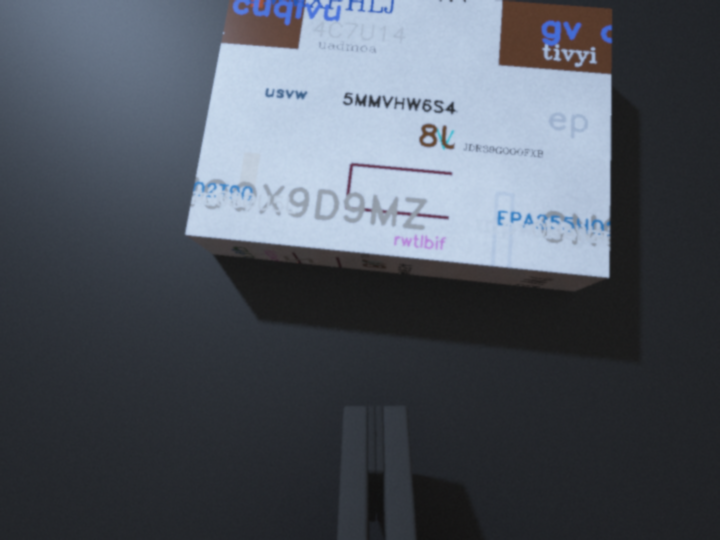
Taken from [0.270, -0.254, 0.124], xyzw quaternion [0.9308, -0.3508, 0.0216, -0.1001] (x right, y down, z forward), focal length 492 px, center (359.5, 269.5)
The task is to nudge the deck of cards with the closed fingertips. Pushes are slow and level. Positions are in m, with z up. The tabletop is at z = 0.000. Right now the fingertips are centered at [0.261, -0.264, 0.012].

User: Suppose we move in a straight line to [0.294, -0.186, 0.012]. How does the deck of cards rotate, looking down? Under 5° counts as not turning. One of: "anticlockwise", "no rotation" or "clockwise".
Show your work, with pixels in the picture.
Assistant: The push goes from [375, 432] to [267, 97].
In the picture, it goes mostly up.
The center of mass is at [404, 136]. Projected to the push's height, it's at [404, 131].
The push's line passes left of the center of mass.
Pushing up, left of the center of mass, turns it clockwise.
Answer: clockwise

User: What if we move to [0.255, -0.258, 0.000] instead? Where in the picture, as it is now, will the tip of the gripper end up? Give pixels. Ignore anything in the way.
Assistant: [339, 422]
